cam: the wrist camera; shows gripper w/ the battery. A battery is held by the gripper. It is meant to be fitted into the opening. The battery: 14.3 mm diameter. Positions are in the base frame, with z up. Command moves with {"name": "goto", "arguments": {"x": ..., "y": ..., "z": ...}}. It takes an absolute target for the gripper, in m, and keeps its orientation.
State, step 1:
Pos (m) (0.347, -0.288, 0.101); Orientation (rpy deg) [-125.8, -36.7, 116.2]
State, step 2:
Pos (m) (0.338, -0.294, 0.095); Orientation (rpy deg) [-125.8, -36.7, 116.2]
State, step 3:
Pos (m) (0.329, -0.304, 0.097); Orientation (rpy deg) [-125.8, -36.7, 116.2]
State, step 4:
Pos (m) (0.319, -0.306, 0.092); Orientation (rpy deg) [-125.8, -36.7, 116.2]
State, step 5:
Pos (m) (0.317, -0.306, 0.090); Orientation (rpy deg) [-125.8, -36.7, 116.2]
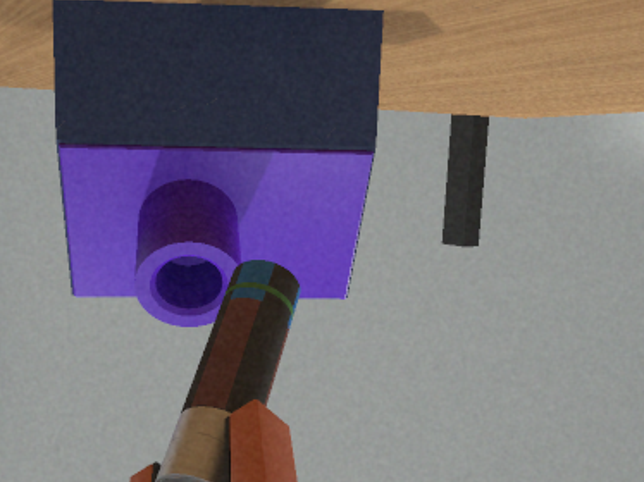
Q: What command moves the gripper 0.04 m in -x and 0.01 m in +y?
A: {"name": "goto", "arguments": {"x": 0.277, "y": -0.296, "z": 0.090}}
